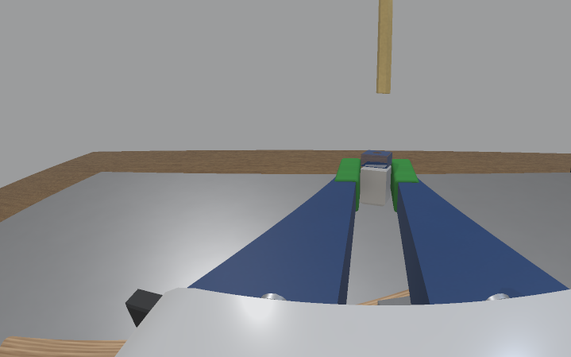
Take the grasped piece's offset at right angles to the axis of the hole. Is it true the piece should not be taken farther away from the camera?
No

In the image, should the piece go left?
Yes
